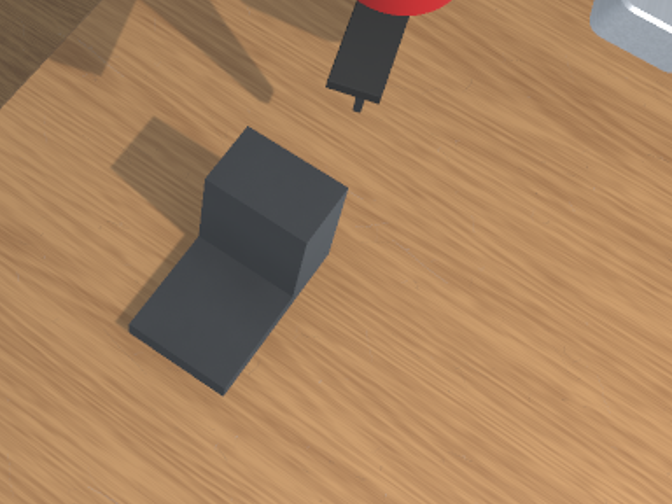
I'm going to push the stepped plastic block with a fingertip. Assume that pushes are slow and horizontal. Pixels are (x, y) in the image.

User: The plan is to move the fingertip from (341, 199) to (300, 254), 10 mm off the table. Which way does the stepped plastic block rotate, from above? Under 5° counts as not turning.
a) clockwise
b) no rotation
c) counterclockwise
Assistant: a
